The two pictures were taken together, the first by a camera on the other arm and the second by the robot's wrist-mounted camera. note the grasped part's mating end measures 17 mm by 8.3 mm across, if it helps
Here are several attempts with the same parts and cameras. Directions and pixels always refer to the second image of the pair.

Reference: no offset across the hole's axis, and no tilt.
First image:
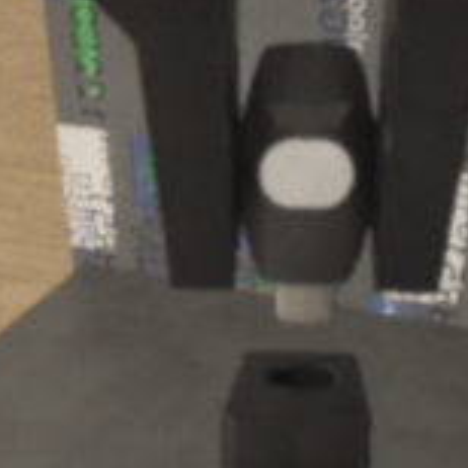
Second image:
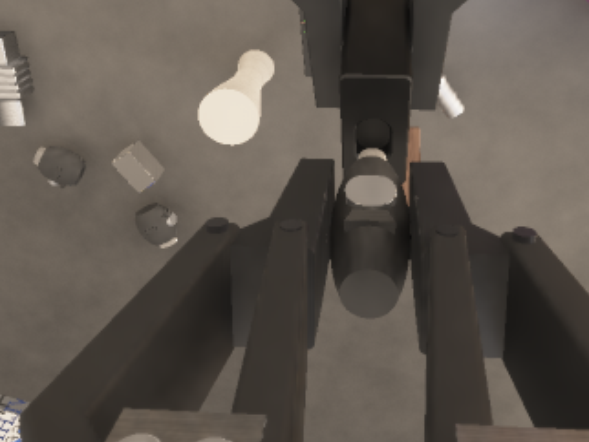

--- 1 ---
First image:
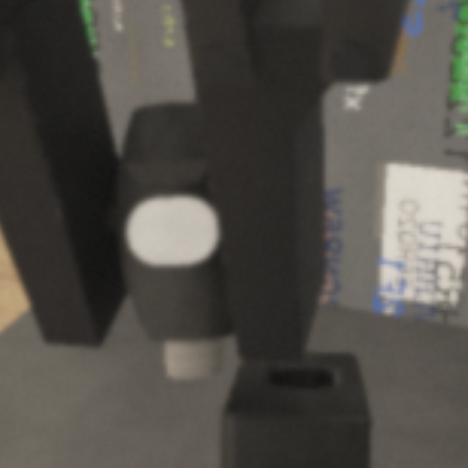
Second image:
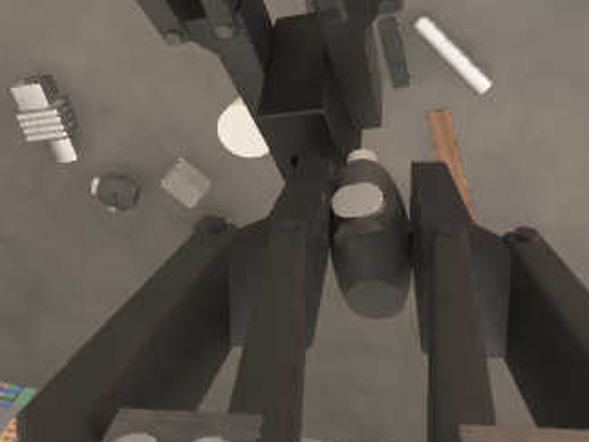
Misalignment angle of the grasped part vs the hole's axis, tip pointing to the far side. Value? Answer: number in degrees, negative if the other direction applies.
-2.0
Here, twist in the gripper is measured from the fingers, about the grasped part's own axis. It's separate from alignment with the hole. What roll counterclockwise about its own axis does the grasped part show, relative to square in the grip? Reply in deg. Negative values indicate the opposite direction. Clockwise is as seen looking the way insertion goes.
+11.3
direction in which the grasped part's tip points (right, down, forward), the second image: [-0.05, -0.72, 0.69]

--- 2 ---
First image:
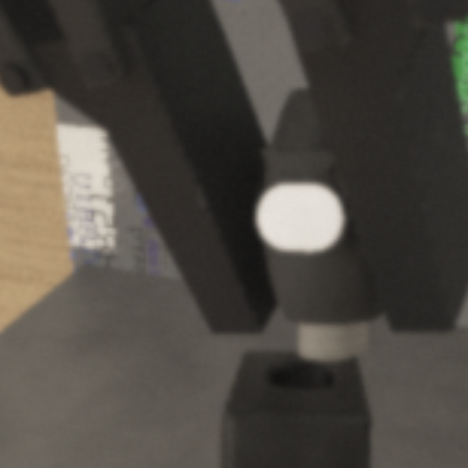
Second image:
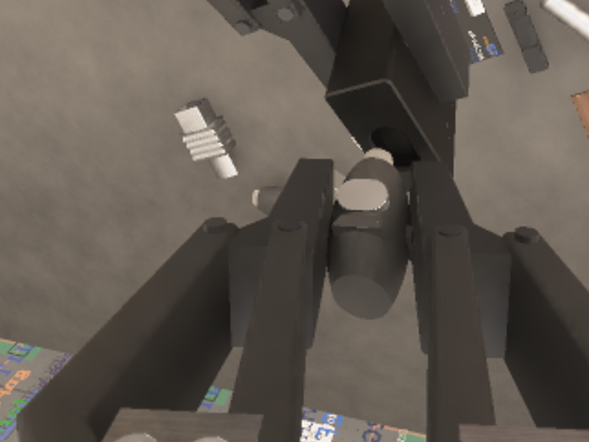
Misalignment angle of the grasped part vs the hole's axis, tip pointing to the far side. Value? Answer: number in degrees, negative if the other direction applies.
0.0
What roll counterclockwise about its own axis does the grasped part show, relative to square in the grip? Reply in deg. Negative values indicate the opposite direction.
+7.3
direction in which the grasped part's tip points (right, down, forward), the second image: [0.15, -0.69, 0.71]

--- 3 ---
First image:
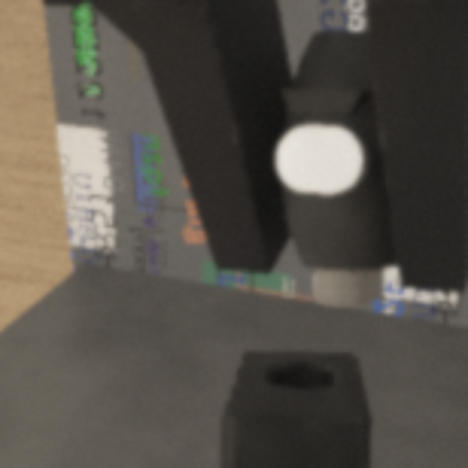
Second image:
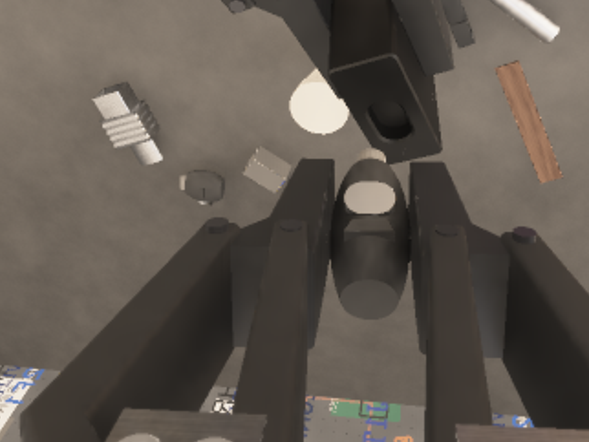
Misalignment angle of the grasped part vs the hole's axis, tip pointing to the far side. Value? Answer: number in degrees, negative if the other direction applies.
+0.3
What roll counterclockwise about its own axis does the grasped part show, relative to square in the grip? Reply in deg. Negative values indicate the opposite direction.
+0.5
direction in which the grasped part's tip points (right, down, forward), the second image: [0.04, -0.71, 0.70]

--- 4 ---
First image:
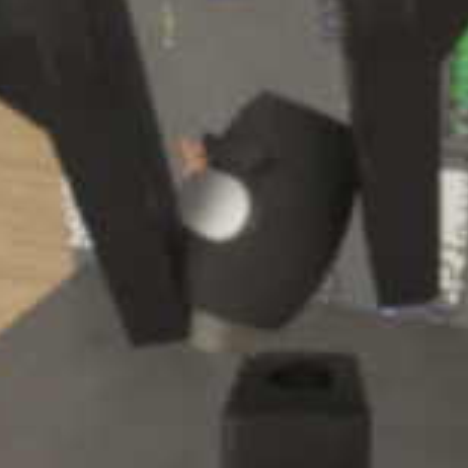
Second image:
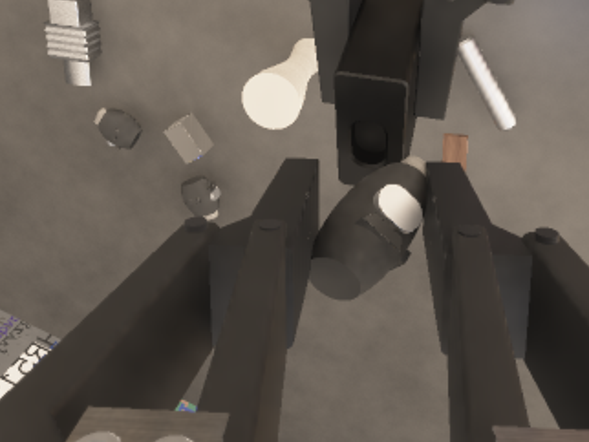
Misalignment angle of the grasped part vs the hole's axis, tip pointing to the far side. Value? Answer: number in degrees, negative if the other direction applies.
-3.4
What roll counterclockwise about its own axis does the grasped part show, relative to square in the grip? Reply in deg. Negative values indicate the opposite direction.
-29.4
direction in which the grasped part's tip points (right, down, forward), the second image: [0.55, -0.57, 0.62]
